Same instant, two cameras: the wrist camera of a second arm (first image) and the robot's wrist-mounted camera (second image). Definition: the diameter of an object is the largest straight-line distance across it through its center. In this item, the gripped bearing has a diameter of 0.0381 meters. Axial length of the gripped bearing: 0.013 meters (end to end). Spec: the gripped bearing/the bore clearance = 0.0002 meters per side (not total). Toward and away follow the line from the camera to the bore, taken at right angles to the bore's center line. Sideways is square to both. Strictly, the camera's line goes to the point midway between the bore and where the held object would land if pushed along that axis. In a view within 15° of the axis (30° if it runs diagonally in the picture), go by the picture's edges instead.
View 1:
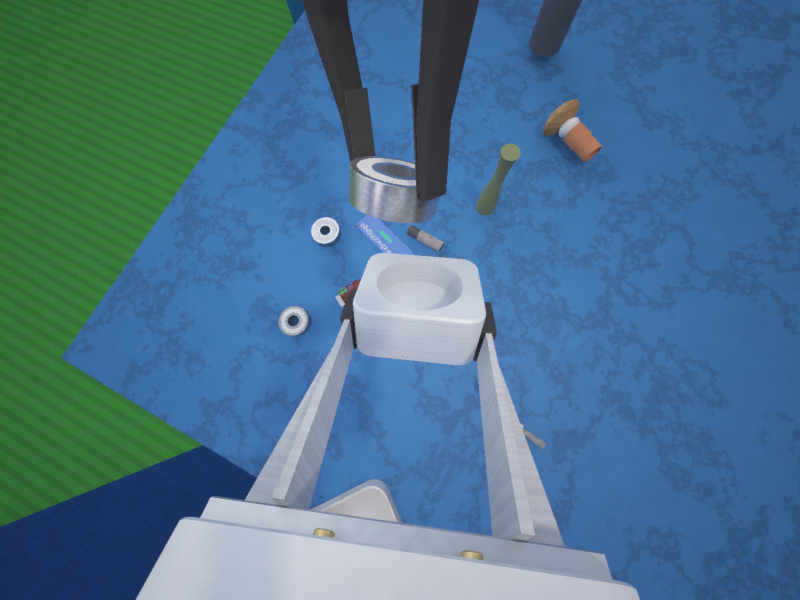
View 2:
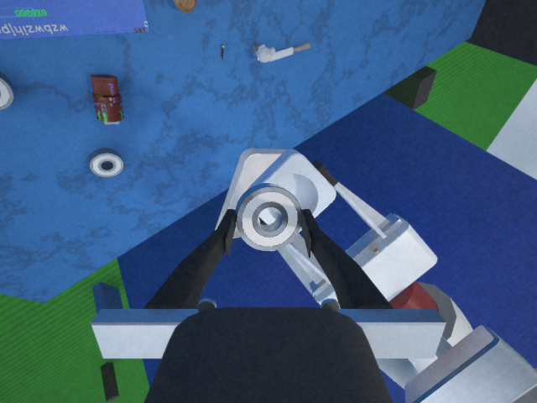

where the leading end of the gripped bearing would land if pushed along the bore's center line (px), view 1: (391, 261)
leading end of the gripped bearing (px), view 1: (392, 202)
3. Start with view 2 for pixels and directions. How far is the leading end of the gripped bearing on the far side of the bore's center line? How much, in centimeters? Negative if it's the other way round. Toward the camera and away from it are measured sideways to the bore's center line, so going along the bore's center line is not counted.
-0.8
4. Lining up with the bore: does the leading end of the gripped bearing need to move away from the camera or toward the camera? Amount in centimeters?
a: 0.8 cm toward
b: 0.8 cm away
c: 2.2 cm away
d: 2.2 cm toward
b
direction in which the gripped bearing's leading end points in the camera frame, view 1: [-0.17, 0.76, 0.63]
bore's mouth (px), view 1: (419, 281)
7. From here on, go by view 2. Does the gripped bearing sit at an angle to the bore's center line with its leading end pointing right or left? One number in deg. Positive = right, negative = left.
-8
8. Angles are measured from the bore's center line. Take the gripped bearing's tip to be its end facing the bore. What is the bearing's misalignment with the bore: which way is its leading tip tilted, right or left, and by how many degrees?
Left, 8 degrees
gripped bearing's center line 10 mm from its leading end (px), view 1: (396, 178)
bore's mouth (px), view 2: (292, 199)
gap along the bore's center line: 2.9 cm
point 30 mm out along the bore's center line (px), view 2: (300, 214)
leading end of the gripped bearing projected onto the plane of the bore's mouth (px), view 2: (263, 199)
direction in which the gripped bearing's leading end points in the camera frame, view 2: [-0.19, -0.21, 0.96]
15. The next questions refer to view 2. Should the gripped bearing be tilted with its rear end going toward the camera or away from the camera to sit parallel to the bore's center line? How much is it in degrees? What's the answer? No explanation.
away, 3 degrees
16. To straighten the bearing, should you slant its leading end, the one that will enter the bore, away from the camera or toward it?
toward
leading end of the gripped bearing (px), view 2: (266, 213)
